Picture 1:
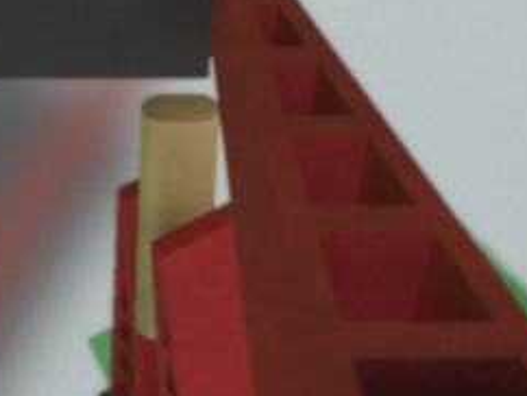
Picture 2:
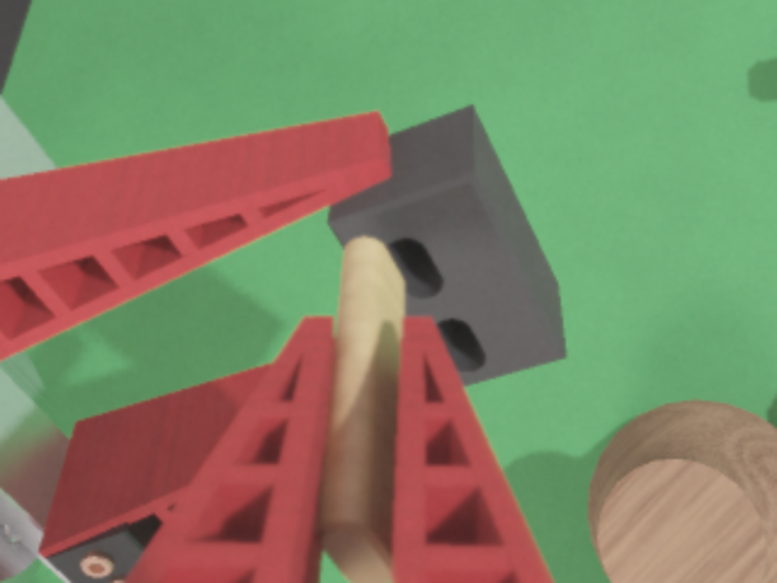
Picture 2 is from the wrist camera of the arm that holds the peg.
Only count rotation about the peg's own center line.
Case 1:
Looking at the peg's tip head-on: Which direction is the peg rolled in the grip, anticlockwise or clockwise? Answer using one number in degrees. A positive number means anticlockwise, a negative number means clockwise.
-23
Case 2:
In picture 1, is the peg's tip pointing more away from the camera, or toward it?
toward
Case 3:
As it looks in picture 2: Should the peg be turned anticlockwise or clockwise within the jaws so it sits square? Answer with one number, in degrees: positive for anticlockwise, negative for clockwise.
-23
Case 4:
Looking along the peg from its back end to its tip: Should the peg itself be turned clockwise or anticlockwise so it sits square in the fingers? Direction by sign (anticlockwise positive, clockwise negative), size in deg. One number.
-23
